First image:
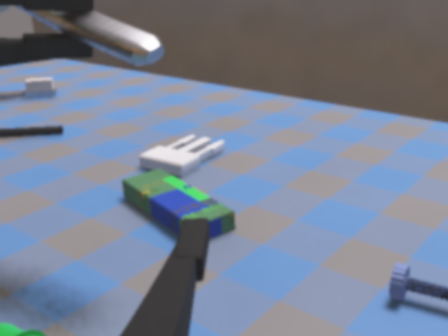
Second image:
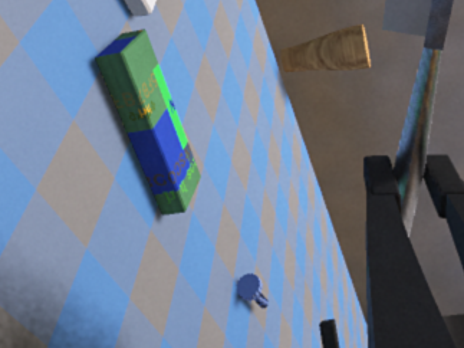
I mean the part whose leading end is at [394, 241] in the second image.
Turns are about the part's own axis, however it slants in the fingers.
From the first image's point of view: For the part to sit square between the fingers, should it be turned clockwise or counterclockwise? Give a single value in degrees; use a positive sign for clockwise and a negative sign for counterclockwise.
+15
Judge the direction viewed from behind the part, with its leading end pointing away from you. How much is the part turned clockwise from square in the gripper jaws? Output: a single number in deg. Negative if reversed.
+15
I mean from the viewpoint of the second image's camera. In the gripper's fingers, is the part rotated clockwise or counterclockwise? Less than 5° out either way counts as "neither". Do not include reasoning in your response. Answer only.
Clockwise
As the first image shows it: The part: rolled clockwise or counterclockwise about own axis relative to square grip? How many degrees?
Counterclockwise, 15°
